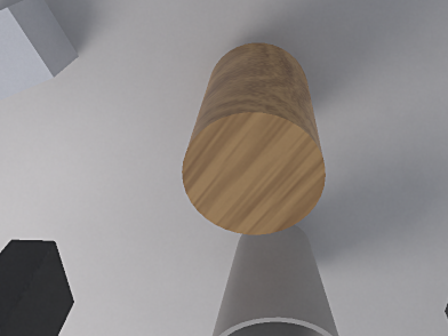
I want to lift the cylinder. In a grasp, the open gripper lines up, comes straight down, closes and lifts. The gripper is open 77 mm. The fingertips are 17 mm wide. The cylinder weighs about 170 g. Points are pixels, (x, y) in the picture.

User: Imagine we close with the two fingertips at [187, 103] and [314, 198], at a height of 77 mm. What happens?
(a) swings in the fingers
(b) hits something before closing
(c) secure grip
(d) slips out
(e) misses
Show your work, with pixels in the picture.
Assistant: Way in: clear.
The fingers overlap it by 22 mm from their tips.
Width at the pads: 60 mm
Once gripped, the pads press on it head-on.
Weight: about 170 g
Center of mass: [256, 128], 1 mm horizontally from the middle of where it's gripped
The pads can hold that.
Answer: c
